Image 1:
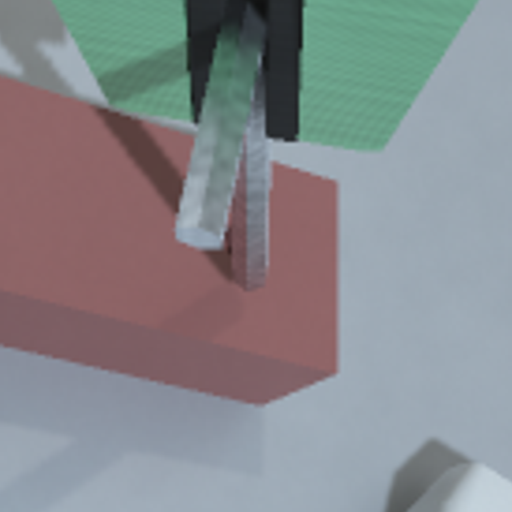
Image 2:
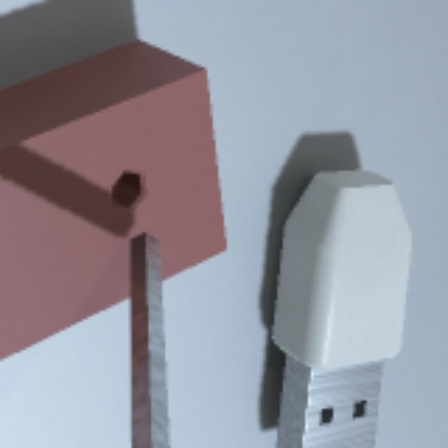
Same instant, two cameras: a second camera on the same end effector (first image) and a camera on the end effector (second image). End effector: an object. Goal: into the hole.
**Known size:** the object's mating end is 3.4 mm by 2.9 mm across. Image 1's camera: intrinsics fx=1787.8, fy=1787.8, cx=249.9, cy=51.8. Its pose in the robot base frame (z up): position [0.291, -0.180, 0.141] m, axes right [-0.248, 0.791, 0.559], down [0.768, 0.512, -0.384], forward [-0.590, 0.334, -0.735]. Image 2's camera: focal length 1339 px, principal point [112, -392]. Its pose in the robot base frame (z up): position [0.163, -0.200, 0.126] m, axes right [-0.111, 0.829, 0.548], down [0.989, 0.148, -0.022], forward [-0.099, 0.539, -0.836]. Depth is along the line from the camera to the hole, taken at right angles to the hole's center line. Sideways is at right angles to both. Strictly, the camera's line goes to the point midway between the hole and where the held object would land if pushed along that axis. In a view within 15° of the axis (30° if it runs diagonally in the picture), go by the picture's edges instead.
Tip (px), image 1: [250, 275]
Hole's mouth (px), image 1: [241, 240]
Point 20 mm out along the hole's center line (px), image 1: [372, 167]
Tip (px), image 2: [144, 247]
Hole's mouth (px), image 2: [129, 191]
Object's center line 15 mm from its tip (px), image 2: [147, 337]
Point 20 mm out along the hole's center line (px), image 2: [255, 268]
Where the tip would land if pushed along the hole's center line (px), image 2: [129, 236]
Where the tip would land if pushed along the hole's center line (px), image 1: [233, 284]
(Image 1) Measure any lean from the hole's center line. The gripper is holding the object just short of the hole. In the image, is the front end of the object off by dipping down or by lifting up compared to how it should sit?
down
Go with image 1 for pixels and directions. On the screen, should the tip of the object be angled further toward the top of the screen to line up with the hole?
Yes
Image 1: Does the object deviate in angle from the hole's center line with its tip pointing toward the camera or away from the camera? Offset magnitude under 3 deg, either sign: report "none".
Away
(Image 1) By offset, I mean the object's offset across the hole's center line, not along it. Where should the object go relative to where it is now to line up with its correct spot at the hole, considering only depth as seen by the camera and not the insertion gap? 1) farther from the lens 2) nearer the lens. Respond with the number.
1
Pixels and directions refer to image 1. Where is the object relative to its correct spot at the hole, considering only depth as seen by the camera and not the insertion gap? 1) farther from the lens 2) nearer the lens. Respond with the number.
2
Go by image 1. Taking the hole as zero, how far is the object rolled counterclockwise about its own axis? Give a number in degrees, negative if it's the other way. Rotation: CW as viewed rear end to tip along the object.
-9
